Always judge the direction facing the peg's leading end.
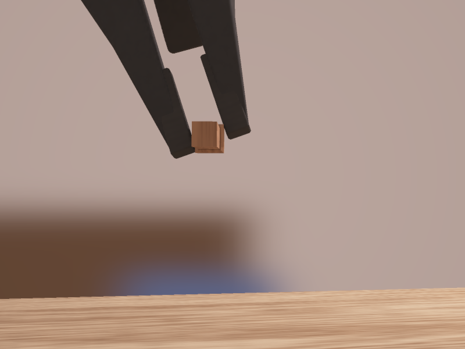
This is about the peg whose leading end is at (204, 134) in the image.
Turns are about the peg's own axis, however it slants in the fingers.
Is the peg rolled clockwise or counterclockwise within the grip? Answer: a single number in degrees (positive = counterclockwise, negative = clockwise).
-20
